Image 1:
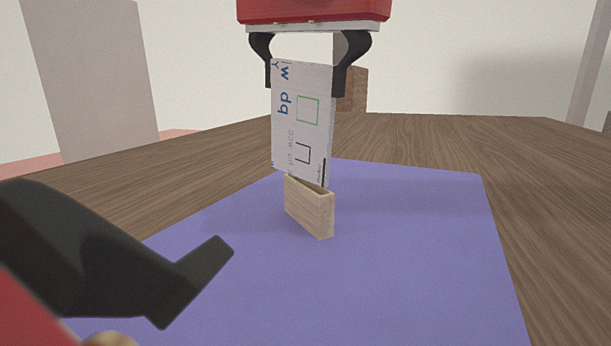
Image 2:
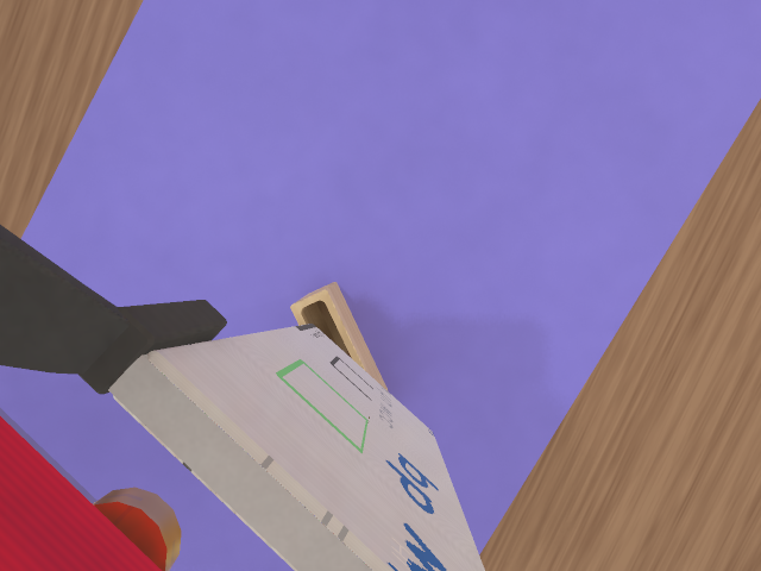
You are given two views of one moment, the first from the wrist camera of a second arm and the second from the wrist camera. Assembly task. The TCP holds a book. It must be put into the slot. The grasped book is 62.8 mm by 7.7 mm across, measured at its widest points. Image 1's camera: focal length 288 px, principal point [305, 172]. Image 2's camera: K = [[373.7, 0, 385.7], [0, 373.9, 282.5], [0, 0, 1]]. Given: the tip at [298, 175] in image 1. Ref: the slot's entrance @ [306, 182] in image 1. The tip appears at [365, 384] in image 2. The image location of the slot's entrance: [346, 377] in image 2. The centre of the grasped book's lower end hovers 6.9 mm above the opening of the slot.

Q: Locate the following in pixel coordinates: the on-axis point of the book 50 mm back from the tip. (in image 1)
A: [300, 123]
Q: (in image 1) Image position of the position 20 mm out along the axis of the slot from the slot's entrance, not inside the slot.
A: [306, 162]
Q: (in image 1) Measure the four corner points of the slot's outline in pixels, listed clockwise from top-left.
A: [286, 174], [295, 172], [330, 193], [320, 195]
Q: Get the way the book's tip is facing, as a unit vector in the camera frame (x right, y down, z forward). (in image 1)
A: [-0.04, 0.89, 0.45]
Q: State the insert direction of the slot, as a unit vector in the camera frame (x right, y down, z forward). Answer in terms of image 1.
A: [0.01, 0.95, 0.31]
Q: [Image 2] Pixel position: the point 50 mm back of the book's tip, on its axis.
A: [354, 424]
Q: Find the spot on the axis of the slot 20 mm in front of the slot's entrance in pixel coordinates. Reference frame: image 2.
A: [342, 396]
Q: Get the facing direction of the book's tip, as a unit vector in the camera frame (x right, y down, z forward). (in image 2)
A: [0.00, 0.07, 1.00]
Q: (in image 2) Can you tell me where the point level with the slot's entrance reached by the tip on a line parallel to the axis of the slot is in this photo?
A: [365, 378]
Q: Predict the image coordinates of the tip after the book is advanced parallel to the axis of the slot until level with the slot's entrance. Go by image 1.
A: [298, 182]
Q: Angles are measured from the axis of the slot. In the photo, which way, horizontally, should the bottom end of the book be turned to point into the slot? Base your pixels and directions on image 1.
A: Right
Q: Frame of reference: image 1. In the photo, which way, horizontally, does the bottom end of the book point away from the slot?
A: Left
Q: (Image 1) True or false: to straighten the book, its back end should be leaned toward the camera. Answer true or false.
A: false
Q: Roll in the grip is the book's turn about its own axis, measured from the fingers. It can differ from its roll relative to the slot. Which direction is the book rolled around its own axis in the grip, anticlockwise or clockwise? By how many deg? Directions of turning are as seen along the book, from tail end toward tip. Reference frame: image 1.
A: anticlockwise, 2 degrees
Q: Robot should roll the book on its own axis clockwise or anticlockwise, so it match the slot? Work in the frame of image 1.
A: clockwise
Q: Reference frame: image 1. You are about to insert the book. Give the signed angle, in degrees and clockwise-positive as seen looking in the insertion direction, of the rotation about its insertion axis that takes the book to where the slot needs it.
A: +24°
